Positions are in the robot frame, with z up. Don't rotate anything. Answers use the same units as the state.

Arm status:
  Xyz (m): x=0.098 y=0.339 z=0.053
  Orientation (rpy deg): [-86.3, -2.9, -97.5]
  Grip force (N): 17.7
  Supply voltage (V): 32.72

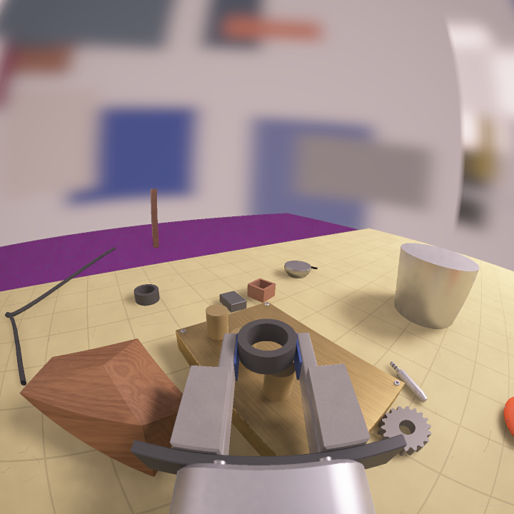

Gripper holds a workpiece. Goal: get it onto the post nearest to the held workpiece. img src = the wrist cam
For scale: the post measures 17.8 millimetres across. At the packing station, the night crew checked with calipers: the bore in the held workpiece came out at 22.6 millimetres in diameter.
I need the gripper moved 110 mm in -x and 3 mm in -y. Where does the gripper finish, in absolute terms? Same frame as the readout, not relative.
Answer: x=-0.012 y=0.336 z=0.053
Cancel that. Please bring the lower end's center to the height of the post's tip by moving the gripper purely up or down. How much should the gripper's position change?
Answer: x=0.000 y=0.000 z=-0.006
